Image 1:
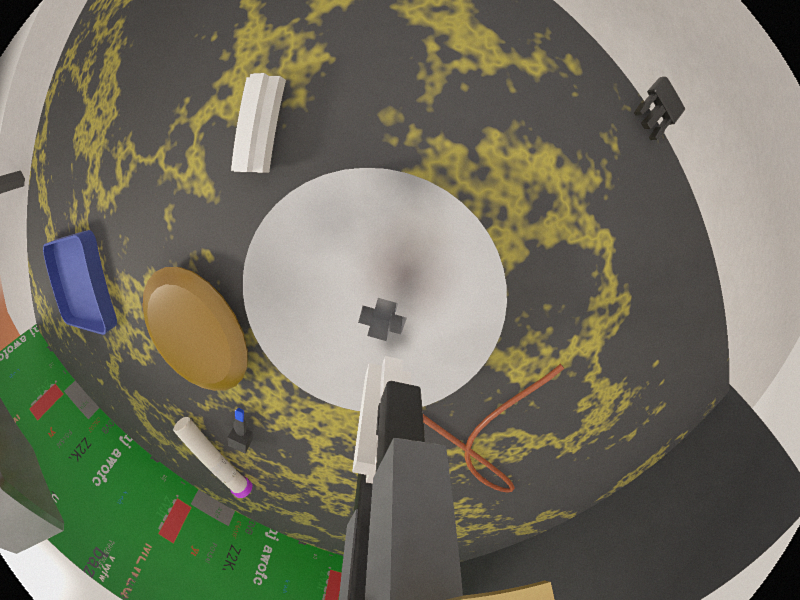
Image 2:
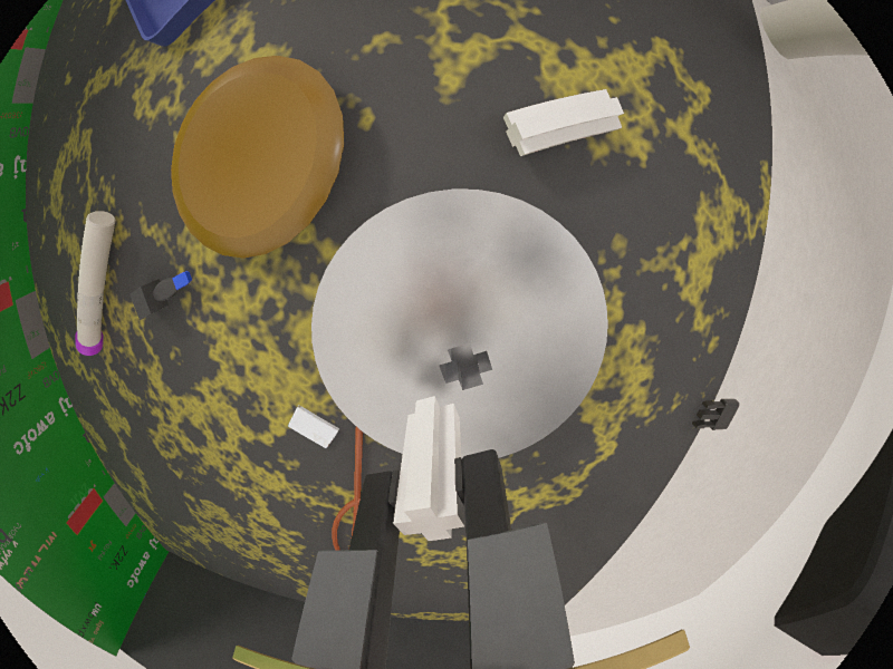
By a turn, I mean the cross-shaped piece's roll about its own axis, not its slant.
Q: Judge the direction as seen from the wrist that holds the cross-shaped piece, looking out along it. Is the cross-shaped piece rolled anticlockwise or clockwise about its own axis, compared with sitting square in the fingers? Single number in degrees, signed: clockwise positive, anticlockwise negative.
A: 0
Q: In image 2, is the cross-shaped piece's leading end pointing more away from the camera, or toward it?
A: away
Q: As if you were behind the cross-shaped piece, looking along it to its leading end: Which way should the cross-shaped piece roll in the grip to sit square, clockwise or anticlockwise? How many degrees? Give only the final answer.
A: 0°
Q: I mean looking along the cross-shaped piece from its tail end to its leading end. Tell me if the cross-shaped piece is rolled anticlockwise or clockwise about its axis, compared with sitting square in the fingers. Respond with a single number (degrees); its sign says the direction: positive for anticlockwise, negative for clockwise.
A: 0
